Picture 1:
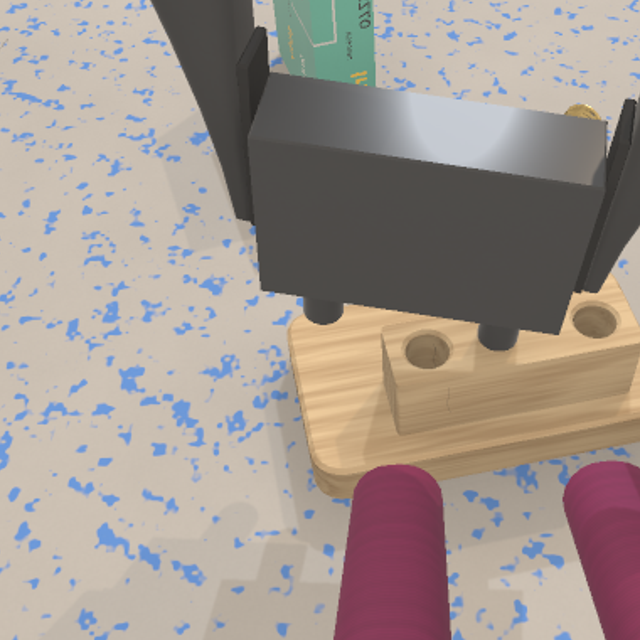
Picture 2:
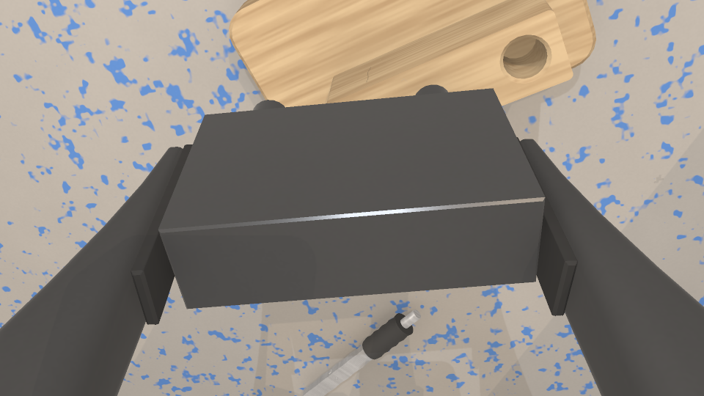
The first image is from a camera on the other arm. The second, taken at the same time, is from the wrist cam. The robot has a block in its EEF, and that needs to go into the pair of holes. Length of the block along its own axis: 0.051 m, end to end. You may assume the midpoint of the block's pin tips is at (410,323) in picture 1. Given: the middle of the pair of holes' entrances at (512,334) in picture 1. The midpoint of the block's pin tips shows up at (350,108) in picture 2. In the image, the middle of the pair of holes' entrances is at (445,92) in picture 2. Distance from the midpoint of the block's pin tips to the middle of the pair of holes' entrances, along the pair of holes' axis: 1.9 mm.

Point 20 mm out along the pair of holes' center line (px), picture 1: (521,265)
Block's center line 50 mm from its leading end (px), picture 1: (431,134)
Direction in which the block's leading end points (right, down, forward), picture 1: [-0.07, 0.56, 0.83]
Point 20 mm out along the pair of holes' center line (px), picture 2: (451,133)
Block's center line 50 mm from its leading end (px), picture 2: (354,252)
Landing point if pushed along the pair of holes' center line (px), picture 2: (351,104)
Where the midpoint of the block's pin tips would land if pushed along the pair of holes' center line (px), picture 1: (410,329)

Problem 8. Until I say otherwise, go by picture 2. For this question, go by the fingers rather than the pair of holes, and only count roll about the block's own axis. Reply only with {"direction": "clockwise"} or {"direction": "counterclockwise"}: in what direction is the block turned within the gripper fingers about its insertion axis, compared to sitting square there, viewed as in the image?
{"direction": "counterclockwise"}

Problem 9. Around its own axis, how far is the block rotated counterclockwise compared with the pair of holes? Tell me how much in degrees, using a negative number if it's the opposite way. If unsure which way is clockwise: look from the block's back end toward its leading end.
-21

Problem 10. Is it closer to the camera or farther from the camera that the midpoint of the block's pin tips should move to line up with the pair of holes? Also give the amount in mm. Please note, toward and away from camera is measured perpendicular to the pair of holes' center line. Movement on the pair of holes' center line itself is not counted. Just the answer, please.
Closer, 3.1 mm

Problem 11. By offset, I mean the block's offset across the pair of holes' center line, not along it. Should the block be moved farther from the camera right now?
No

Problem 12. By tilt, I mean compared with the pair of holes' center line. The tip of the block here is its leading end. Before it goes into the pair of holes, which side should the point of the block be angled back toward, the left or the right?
It should be angled back toward the right.

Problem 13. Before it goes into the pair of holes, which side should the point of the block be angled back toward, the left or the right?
It should be angled back toward the right.

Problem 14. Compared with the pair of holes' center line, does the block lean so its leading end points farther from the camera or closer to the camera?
Closer
